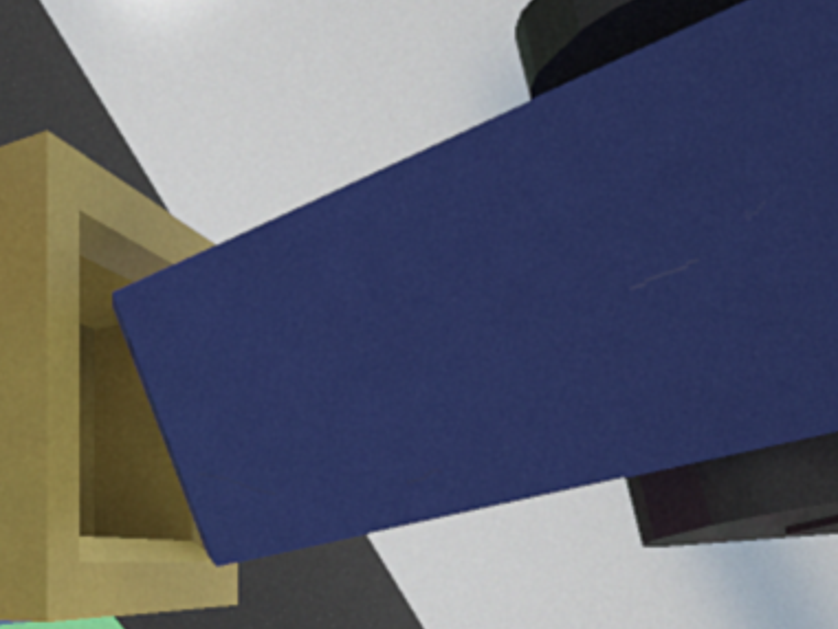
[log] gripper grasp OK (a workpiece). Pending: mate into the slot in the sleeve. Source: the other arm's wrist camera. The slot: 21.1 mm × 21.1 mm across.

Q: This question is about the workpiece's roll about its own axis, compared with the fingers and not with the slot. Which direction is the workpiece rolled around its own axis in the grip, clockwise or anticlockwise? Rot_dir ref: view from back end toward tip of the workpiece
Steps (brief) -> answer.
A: Across its tip, its midline runs from (163, 284) to (247, 512)
Square in the fingers, that would run from (187, 288) to (226, 519)
So it's rolled about 26° anticlockwise
Answer: anticlockwise
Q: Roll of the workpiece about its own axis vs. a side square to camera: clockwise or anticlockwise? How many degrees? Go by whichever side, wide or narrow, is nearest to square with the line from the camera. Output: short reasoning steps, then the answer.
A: Across its tip, its midline runs from (163, 284) to (247, 512)
Square to the camera, that would run from (169, 283) to (243, 516)
So it's rolled about 7° anticlockwise
Answer: anticlockwise, 7°
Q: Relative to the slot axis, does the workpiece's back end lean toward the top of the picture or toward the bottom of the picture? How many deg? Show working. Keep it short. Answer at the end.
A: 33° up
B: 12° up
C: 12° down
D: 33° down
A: Tip at (206, 401)
30 mm back along its center line: (705, 229)
If it were straight, that would be at (719, 342)
The difference has a component of 115.8 px toward the top of the picture
At about 18.68 px/mm, that's 115.8 / 18.68 = 6.2 mm
Its back end leans asin(6.2 / 30) = 12° that way, so its tip points toward the bottom of the picture
Answer: B
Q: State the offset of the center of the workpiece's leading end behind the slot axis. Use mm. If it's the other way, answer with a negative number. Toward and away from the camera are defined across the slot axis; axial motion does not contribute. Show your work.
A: Tip at (206, 401), slot at (159, 409)
Gap along the axis ≈ 5.4 mm
Pushed straight in, it lands at (142, 408)
Its miss has a component of 17.1 px toward the viewer
Scale that way ≈ 5.72 px/mm
Offset = 17.1 / 5.72 = 3.0 mm
Answer: -3.0
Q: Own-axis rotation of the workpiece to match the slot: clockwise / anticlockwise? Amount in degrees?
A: clockwise, 22°
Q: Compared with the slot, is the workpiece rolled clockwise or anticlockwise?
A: anticlockwise
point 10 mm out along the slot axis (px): (281, 395)
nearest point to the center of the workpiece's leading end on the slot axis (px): (222, 402)
